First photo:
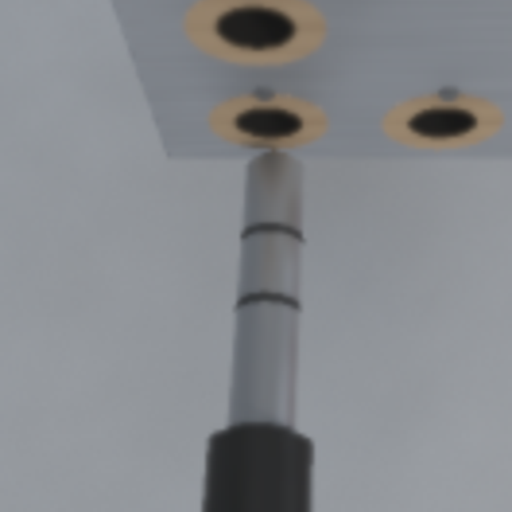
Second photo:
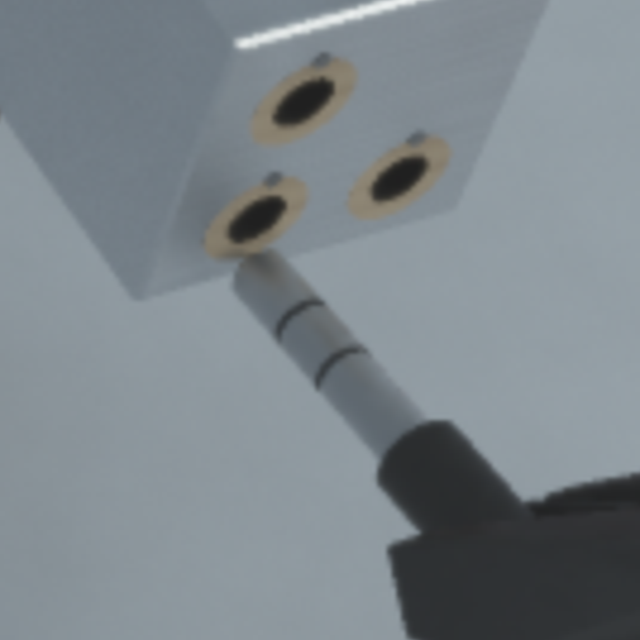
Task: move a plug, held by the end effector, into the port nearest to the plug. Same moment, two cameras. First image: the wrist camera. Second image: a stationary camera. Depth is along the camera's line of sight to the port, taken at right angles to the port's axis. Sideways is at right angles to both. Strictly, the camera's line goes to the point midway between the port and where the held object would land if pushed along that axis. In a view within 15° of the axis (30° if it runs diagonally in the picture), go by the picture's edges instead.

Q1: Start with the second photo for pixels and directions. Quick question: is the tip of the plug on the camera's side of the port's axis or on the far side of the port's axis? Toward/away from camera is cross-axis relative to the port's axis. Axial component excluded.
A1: far side
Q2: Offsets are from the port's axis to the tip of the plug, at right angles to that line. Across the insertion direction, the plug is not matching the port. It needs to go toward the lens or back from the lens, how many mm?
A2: Toward the lens, 5 mm.
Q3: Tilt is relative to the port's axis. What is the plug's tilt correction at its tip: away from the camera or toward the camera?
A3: The tip needs 6.9° toward the camera.
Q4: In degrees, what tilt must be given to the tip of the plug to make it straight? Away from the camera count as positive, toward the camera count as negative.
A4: -6.9°
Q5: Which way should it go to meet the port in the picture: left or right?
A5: Right
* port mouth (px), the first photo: (268, 122)
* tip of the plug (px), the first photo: (276, 162)
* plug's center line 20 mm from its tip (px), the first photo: (266, 339)
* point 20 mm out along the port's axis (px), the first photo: (262, 315)
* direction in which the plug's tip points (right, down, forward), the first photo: [0.03, -0.85, 0.52]
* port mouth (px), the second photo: (256, 219)
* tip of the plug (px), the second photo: (253, 267)
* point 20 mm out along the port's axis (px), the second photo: (361, 361)
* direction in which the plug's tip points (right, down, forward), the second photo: [-0.40, -0.63, 0.67]
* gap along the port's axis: 2 mm
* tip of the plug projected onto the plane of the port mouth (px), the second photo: (244, 256)
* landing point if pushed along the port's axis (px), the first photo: (276, 148)
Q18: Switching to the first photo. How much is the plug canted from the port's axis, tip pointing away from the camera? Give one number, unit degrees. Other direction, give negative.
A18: 7.8
